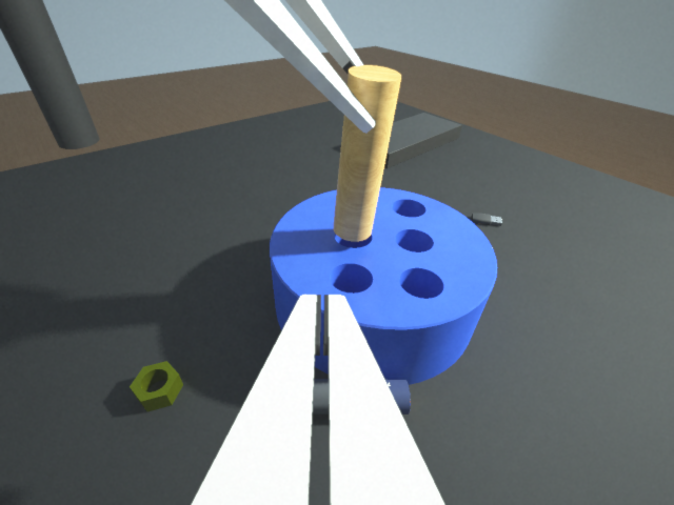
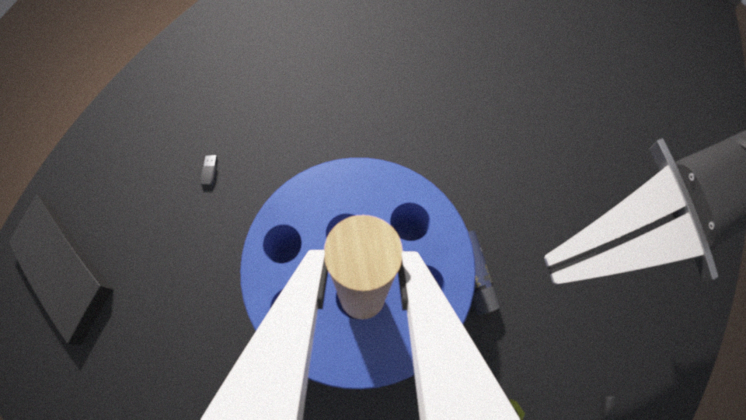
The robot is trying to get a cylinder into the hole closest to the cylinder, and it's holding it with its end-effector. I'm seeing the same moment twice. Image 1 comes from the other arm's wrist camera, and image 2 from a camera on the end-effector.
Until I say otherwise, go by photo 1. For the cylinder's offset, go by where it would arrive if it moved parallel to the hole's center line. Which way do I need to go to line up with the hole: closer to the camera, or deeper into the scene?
Deeper into the scene.
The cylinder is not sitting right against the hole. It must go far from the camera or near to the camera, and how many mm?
Far from the camera, by 4.1 mm.
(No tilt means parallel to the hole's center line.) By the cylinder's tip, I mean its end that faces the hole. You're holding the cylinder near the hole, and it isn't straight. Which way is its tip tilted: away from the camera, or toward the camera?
away
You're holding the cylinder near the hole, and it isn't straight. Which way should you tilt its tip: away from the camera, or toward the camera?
toward
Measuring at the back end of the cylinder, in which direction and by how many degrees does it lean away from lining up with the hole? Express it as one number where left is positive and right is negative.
-3°
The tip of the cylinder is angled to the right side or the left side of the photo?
It is angled to the left side.
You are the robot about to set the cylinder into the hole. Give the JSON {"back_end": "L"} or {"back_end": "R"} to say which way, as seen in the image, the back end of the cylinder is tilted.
{"back_end": "R"}
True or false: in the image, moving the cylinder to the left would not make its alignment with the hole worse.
False
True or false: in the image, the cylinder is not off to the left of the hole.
False
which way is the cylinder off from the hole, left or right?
left
